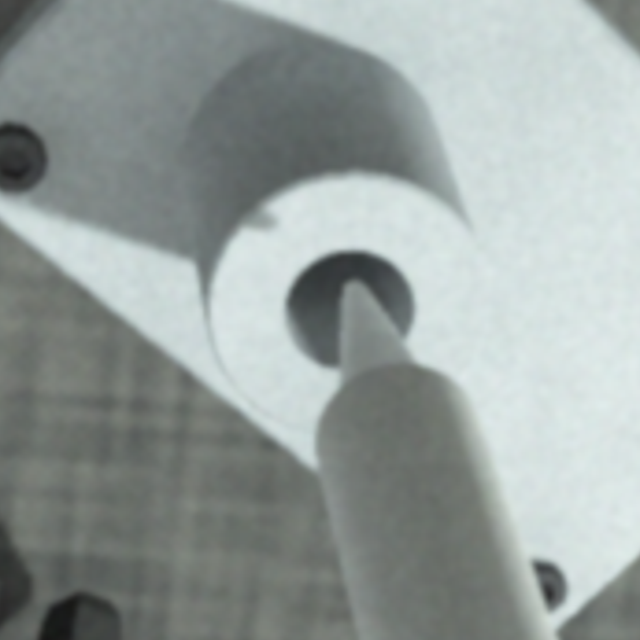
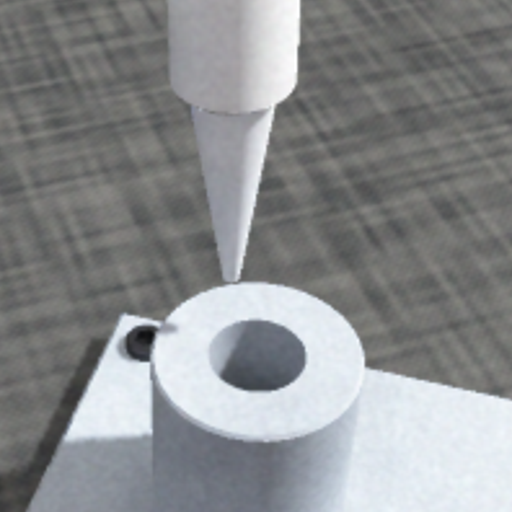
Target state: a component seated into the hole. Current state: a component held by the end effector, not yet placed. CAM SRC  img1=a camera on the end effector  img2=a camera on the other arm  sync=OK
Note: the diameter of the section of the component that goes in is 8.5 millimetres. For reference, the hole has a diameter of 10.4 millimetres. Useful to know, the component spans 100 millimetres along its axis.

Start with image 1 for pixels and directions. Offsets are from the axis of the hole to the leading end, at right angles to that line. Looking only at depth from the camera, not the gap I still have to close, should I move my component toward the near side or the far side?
Toward the far side.
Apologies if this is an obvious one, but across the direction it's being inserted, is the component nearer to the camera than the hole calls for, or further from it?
nearer
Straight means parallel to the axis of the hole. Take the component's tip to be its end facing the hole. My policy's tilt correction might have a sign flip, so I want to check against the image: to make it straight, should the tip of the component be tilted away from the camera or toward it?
The tip should be tilted toward the camera.
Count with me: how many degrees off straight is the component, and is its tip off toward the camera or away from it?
2.3 degrees, away from the camera.
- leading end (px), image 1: (354, 291)
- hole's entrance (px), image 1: (349, 311)
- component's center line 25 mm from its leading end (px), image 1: (399, 443)
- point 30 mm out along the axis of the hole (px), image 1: (400, 507)
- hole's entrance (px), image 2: (257, 354)
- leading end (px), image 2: (231, 277)
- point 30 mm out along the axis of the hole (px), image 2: (270, 128)
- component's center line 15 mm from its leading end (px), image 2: (232, 161)
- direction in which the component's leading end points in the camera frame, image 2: [0.04, 0.75, 0.66]
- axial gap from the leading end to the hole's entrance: 7 mm
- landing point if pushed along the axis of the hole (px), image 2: (229, 324)
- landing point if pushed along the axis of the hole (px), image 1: (343, 249)
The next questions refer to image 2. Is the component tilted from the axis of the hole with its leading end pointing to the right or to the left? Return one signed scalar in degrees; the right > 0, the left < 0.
1.2
